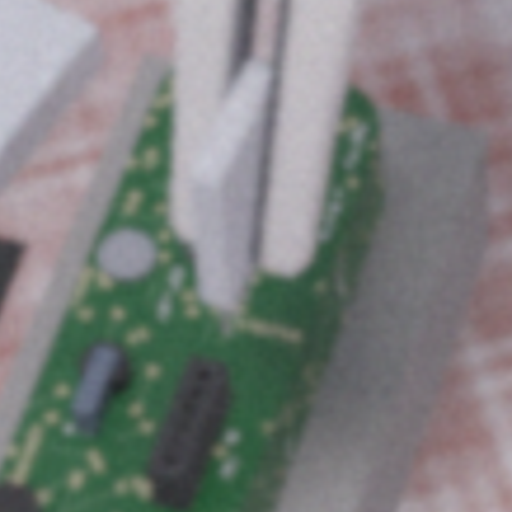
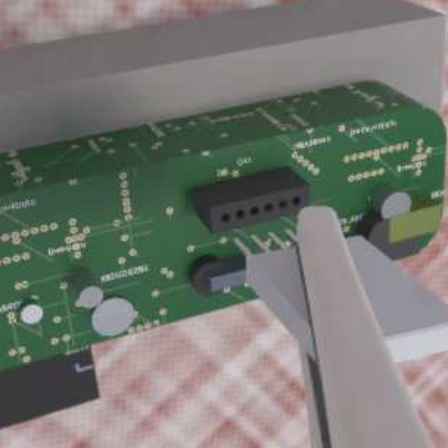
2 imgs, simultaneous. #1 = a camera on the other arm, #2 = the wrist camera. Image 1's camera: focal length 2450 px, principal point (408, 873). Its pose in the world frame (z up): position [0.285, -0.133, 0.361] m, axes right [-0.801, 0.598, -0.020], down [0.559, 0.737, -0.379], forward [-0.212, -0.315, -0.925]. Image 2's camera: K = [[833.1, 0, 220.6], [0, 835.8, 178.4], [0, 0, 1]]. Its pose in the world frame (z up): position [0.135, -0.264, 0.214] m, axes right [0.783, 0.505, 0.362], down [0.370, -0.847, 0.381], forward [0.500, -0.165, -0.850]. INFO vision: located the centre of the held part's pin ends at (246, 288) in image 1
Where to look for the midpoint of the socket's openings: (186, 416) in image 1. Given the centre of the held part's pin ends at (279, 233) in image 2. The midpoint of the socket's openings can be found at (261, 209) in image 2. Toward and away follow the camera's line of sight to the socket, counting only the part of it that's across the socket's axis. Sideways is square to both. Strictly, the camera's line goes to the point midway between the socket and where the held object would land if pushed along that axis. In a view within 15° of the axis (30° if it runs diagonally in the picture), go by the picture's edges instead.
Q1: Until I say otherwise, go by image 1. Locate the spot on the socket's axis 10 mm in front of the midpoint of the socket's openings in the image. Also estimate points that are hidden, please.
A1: (177, 370)
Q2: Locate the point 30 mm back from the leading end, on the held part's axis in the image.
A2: (233, 121)
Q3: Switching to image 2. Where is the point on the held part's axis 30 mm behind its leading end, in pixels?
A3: (399, 348)
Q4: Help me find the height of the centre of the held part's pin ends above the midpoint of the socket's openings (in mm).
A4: 20.9 mm
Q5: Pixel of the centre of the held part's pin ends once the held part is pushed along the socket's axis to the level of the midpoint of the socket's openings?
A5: (223, 175)
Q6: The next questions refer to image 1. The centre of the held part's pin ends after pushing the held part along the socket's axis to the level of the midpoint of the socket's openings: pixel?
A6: (259, 389)
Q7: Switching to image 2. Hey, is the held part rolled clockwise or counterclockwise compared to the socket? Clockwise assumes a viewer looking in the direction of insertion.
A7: Clockwise
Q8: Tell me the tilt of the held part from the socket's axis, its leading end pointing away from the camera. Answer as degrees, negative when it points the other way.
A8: 2
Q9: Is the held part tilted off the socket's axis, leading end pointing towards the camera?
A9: No
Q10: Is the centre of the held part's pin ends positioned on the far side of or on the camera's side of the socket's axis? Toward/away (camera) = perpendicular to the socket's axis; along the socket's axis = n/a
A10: Camera's side
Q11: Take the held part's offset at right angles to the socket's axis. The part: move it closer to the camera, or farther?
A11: Farther
